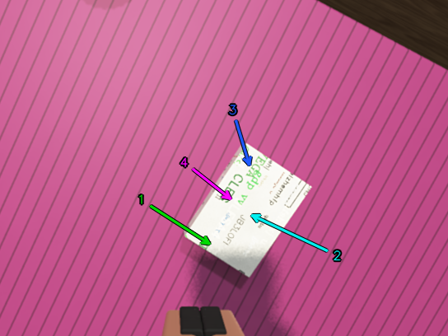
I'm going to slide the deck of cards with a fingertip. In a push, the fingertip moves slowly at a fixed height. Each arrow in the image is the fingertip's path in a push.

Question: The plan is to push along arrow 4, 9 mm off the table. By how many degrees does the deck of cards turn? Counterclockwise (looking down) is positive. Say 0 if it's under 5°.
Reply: 0
